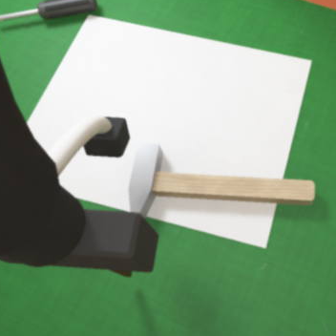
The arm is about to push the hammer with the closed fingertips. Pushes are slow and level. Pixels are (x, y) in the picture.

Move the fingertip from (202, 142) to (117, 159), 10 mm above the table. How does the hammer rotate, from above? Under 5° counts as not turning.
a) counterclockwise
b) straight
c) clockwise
a
